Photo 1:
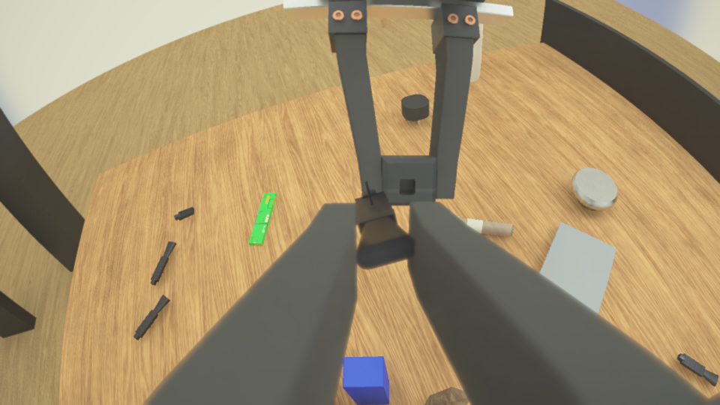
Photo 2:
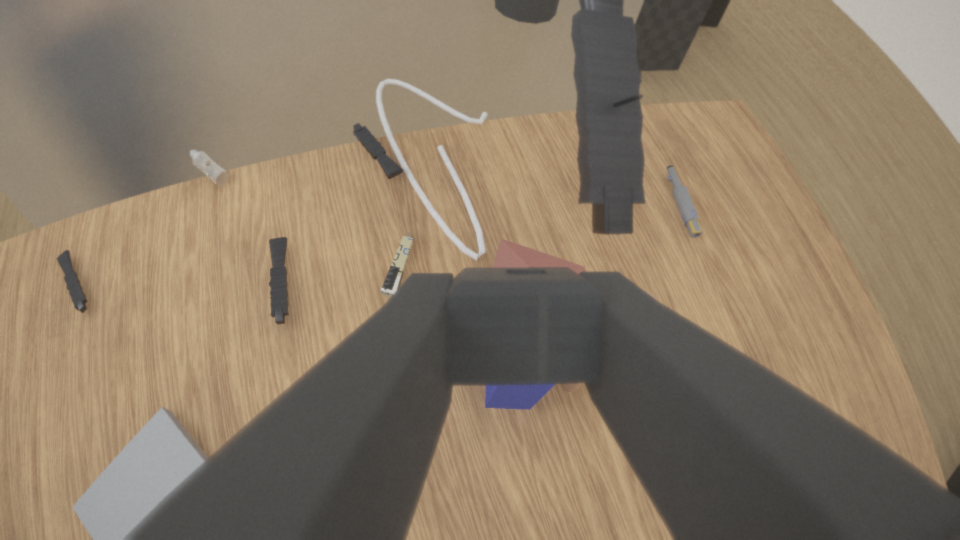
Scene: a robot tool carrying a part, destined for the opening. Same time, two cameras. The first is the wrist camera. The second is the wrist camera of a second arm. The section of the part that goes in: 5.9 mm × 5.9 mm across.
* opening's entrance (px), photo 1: (407, 187)
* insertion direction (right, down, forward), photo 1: [-0.01, -0.21, 0.98]
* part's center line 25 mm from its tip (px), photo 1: (374, 212)
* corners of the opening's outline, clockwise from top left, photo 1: (399, 179), (415, 179), (415, 194), (399, 195)
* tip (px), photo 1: (369, 197)
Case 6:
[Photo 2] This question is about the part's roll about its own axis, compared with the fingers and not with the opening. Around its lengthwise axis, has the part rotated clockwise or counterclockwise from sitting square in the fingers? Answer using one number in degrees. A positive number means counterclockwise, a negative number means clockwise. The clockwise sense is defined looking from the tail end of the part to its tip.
14
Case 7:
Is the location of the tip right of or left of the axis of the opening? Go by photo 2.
right
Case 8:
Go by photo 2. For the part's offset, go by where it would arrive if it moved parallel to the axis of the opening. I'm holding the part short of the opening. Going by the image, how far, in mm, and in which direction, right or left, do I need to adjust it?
15.2 mm, left
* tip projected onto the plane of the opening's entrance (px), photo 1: (369, 194)
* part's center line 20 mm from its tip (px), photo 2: (609, 123)
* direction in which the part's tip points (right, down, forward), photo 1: [-0.03, -0.21, 0.98]
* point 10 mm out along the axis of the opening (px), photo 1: (411, 191)
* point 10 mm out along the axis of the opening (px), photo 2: (526, 213)
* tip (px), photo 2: (612, 233)
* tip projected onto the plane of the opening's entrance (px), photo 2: (611, 268)
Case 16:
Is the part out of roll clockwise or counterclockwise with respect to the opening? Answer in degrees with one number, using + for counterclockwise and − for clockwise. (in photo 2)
14
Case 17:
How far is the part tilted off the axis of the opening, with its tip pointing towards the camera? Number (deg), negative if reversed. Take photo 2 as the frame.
-1
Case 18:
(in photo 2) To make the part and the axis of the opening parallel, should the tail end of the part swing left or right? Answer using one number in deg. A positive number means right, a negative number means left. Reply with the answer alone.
1
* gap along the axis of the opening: 6.4 mm
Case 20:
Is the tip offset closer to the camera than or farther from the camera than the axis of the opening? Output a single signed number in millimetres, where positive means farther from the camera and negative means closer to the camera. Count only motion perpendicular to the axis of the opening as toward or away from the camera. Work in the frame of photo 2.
5.9
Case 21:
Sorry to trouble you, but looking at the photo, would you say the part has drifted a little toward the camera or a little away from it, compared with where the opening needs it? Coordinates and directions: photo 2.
away
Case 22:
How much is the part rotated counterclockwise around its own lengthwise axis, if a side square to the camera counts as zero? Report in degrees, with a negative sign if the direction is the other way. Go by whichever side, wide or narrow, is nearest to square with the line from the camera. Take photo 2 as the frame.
30
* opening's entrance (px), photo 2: (526, 271)
